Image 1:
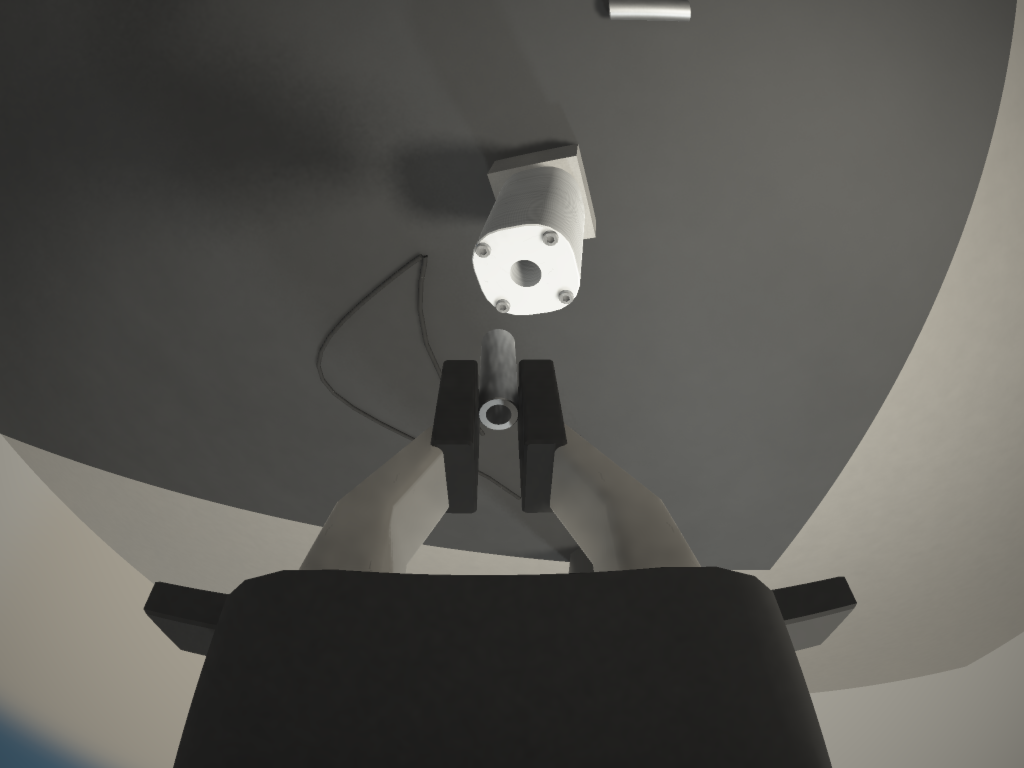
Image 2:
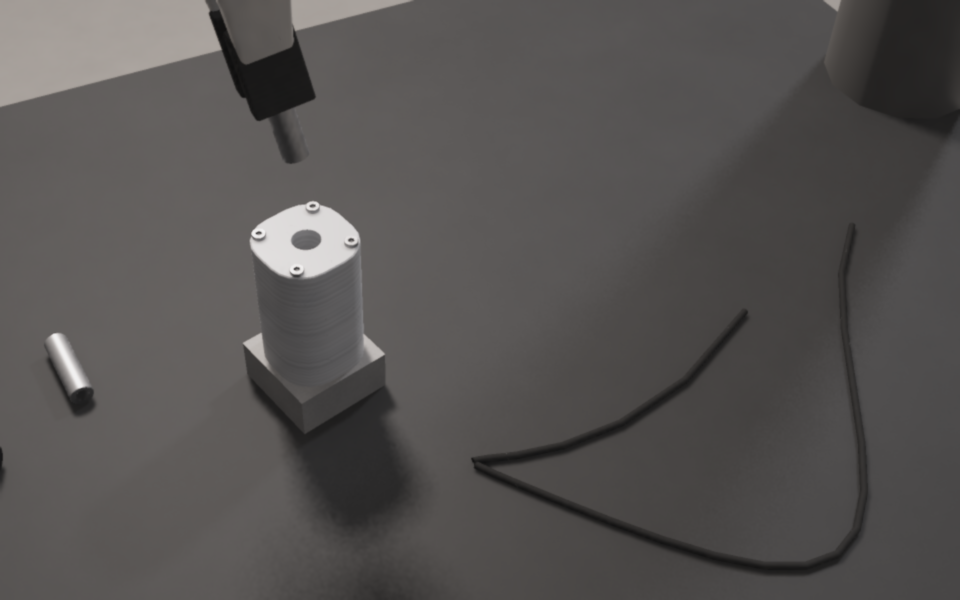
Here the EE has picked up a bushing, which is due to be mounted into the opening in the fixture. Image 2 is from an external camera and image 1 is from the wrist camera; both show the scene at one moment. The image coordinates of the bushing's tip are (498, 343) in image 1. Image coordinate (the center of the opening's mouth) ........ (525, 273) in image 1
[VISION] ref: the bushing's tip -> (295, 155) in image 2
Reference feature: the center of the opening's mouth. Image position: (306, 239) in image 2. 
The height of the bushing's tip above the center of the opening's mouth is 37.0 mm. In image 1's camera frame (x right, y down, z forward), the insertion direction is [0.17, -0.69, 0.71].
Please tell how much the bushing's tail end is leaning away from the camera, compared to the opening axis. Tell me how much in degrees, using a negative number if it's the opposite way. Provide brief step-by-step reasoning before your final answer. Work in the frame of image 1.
If it were straight, the bushing would be seen about 41° from end-on
It's seen about 30° from end-on
Its tail end leans 41 - 30 = 11° closer to the camera, so its tip points farther from the camera
Final answer: -11
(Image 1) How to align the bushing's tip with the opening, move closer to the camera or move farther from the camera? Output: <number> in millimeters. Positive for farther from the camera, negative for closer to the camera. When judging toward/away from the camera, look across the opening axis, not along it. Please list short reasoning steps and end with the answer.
Image 1: tip at (498, 343), opening at (525, 273)
Image 2: tip at (295, 155), opening at (306, 239)
Let g be the gap along the axis, d the offset away from image 1's camera, and s the offset to the right in image 1
s ≈ -2.4 mm
In image 1 it looks 18.7 mm out along the axis: 0.53 g + 0.85 d + 0.01 s = 18.7
In image 2 it looks 25.4 mm out along the axis: 0.73 g + 0.05 d + 0.68 s = 25.4
Solving: g = 37.1 mm, d = -1.1 mm
Final answer: +1.1
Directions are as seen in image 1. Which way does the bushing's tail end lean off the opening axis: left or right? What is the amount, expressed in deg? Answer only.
8° right
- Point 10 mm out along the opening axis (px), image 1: (521, 291)
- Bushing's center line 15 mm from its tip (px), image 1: (498, 377)
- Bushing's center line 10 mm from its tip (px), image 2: (286, 127)
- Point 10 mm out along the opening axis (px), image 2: (304, 216)
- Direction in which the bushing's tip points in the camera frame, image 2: [0.18, 0.74, 0.64]
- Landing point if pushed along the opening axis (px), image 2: (303, 245)
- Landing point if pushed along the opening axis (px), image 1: (518, 268)
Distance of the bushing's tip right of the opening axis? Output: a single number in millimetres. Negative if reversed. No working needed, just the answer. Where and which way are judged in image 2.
-1.1
